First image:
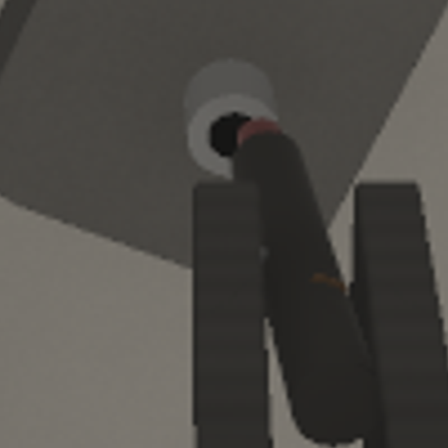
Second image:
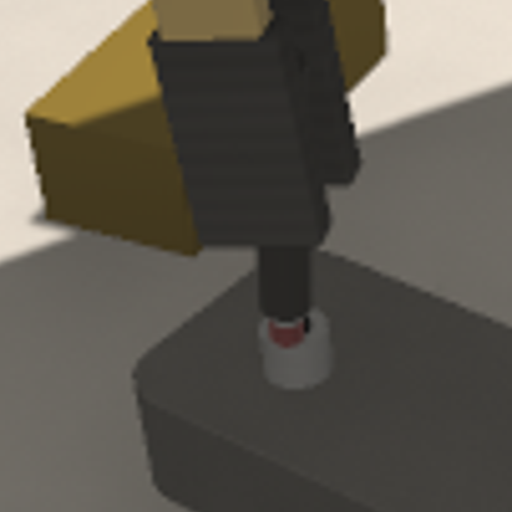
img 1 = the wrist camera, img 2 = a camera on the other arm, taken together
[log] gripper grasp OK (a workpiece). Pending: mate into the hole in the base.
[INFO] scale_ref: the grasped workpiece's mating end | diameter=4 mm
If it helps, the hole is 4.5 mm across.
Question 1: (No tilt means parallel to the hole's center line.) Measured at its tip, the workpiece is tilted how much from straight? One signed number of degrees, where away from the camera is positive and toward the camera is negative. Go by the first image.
+6°

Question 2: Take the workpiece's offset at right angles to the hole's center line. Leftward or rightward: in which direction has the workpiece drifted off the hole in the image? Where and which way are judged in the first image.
Rightward

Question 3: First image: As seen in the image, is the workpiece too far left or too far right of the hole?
Too far right

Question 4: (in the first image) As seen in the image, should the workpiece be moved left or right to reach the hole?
Left

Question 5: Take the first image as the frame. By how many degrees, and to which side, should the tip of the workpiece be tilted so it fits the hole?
4° to the right

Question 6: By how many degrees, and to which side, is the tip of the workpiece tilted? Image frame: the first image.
4° to the left
